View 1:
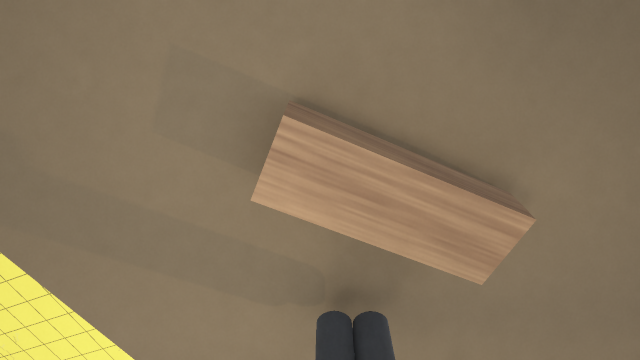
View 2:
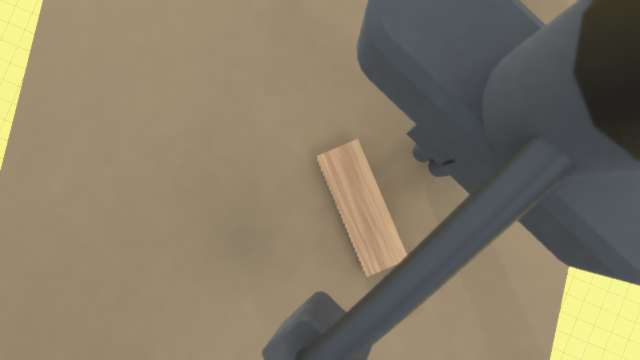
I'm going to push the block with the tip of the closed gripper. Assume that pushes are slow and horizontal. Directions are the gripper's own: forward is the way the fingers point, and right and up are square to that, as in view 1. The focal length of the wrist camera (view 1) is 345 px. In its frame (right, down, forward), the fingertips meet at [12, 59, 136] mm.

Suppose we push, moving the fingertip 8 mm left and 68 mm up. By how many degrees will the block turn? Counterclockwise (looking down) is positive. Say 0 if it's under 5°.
-33

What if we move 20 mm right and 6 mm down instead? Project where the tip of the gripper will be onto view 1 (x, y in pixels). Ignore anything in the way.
[402, 339]
